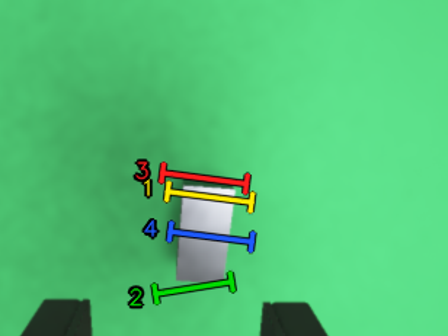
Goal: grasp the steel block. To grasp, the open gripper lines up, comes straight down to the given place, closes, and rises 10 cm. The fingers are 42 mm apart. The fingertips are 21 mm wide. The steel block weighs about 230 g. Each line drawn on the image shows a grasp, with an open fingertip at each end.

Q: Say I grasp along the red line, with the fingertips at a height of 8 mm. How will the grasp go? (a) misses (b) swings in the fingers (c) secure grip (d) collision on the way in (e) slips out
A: c
